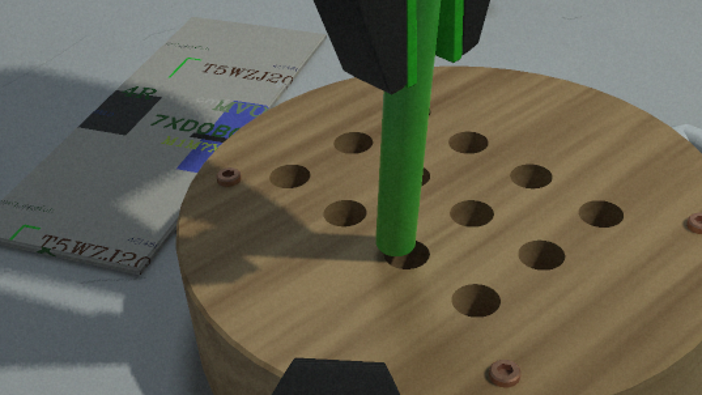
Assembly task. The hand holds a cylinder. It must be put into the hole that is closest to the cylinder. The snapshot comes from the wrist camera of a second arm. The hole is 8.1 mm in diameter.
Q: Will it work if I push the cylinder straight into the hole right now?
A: Not yet. Swing the cylinder's rear end 4° left and 10° away from the camera, pivoting on its lower end. Shift the cylinder 2 mm right and 1 mm towards the camera. Then push it straight in.
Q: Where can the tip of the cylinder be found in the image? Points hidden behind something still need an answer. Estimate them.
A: (395, 241)
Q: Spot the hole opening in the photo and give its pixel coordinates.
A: (406, 254)
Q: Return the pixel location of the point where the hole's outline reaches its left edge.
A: (383, 254)
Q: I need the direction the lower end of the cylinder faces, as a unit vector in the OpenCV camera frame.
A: [-0.02, 0.62, 0.79]
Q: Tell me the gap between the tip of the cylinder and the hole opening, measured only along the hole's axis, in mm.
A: 2
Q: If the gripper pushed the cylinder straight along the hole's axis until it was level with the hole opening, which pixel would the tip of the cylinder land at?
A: (395, 251)
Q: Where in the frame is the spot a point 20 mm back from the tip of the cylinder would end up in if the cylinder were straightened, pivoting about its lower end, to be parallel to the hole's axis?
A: (393, 145)
